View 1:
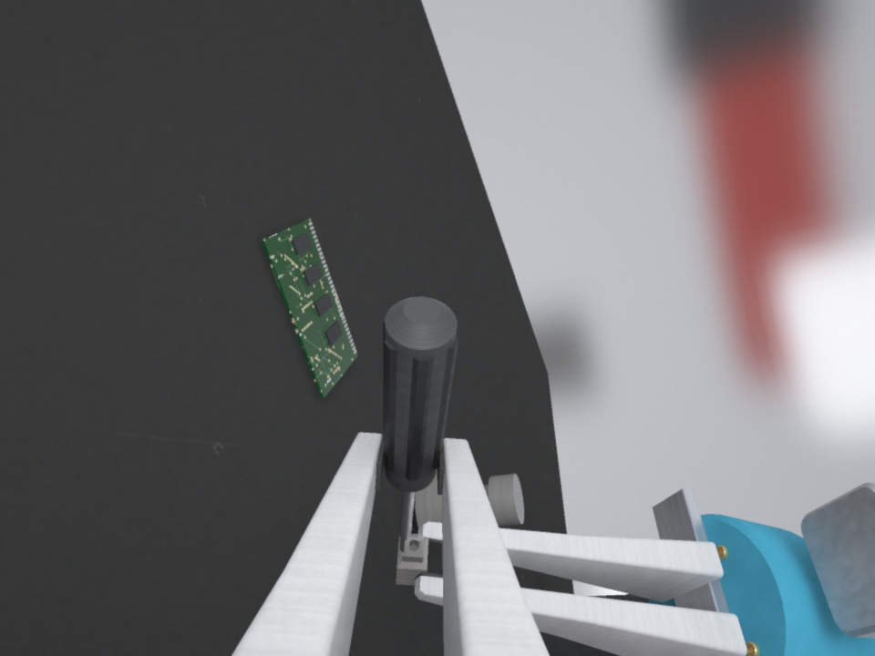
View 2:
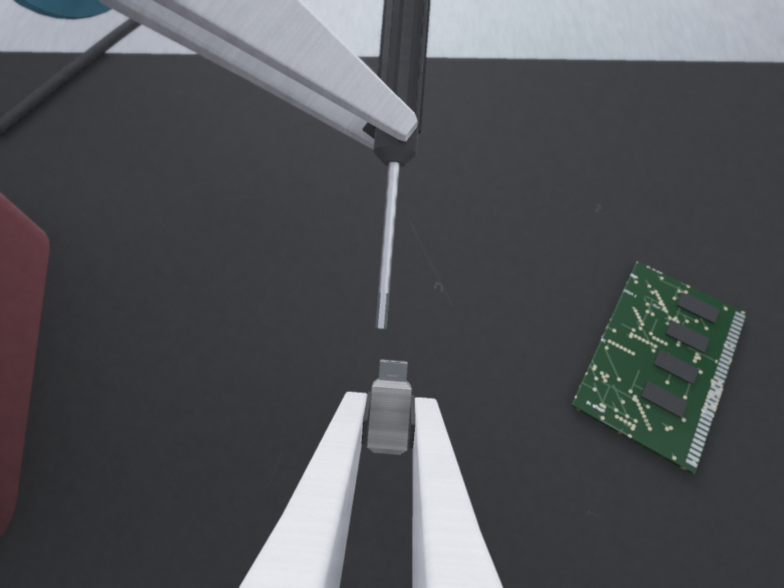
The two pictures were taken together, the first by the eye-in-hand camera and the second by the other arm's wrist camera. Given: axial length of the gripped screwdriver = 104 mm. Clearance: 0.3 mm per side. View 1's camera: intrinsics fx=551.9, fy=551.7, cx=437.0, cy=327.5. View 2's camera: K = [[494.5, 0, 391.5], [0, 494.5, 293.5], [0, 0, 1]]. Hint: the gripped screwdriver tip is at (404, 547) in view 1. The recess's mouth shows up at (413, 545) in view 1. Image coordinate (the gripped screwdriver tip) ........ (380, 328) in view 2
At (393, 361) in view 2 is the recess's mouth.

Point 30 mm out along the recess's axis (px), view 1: (418, 504)
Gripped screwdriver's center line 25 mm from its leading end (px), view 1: (407, 513)
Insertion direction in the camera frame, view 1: [-0.07, 0.67, 0.74]
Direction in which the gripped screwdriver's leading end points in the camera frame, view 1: [-0.07, 0.67, 0.74]
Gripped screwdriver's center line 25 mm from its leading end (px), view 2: (388, 240)
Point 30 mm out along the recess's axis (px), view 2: (402, 253)
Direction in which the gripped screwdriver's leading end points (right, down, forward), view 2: [-0.08, 1.00, -0.05]
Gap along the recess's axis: 9 mm
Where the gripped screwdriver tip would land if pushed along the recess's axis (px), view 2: (378, 359)
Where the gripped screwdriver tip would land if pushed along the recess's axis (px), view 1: (403, 558)
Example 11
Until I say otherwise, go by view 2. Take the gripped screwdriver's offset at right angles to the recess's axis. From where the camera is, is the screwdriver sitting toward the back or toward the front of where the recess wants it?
back
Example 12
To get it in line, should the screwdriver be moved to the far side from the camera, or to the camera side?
To the camera side, 3 mm.
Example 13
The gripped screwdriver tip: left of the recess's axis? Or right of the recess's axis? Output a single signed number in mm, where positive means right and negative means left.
-4
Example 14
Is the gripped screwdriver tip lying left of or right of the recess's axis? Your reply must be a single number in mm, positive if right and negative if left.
-4
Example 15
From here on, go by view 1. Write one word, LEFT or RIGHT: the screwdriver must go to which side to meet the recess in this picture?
RIGHT
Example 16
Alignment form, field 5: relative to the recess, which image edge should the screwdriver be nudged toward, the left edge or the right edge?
Right edge
